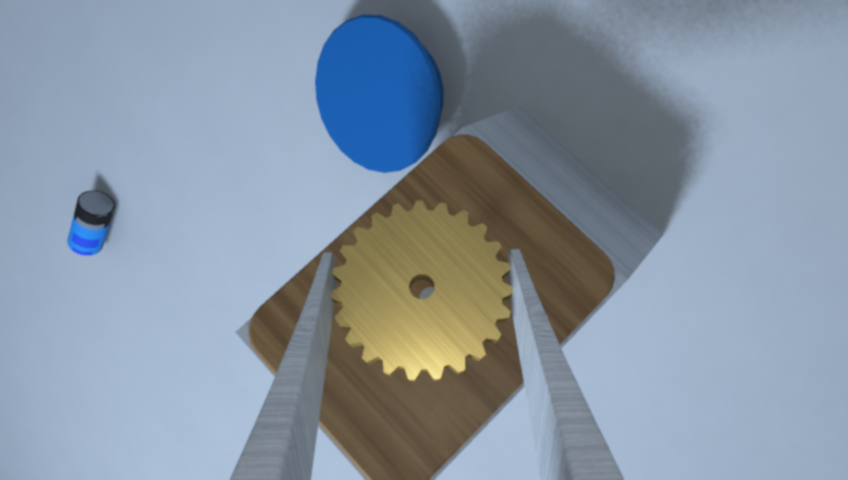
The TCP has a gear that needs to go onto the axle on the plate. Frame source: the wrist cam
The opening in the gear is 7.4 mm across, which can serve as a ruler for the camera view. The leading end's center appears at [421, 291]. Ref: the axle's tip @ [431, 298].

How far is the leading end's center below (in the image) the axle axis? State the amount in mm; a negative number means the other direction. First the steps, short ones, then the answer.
Leading end at [421, 291], axle at [431, 298]
Gap along the axis ≈ 3.0 mm
Pushed straight on, it lands at [422, 293]
Its miss has a component of 4.4 px up in the image
Scale that way ≈ 3.24 px/mm
Offset = 4.4 / 3.24 = 1.4 mm
Answer: -1.4
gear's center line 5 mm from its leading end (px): [421, 288]
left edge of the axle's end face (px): [419, 298]
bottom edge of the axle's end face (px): [431, 309]
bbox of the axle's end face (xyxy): [419, 287, 442, 309]
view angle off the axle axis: 11°
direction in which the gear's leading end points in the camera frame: [0.01, 0.28, 0.96]
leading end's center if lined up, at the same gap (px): [431, 296]
